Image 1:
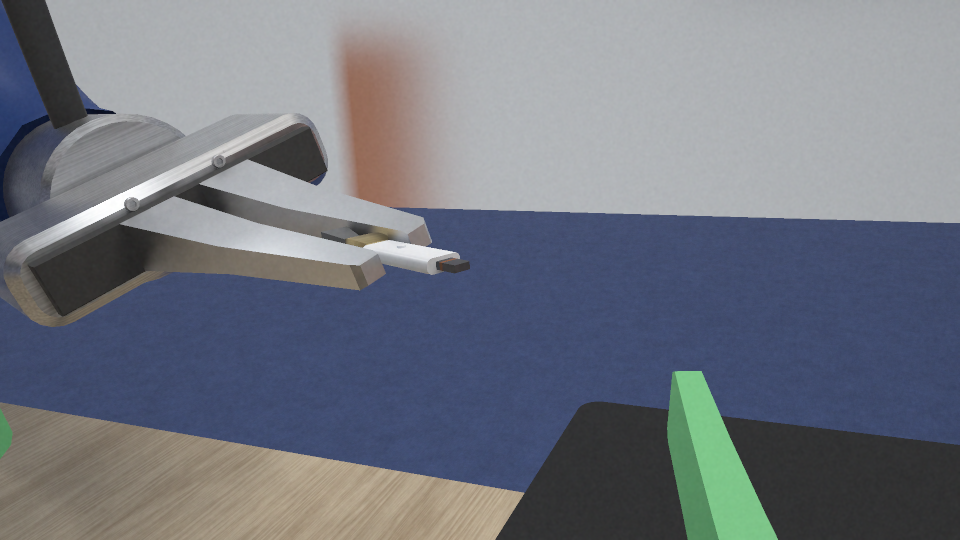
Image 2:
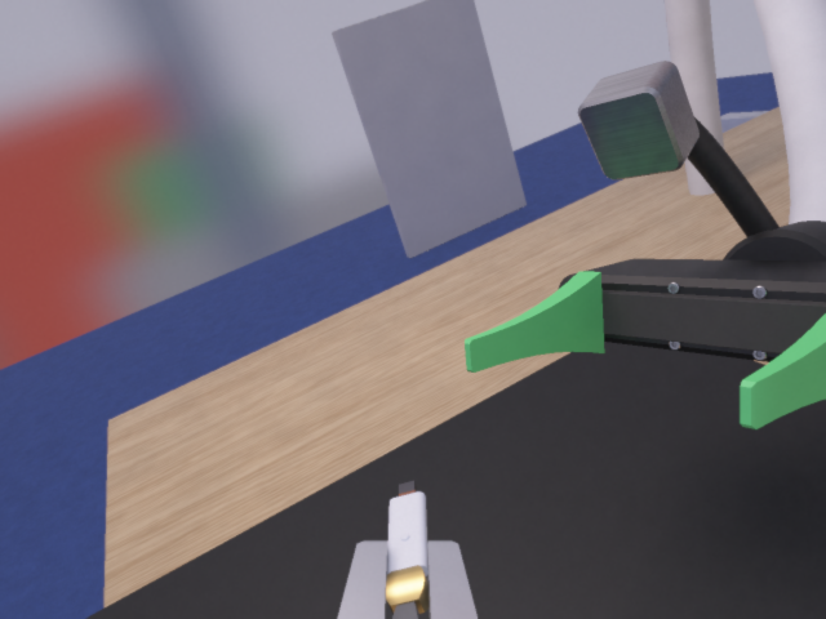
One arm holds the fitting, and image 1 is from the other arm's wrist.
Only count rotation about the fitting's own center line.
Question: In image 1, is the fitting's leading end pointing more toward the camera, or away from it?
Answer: Toward

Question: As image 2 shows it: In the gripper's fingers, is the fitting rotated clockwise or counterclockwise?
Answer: Counterclockwise
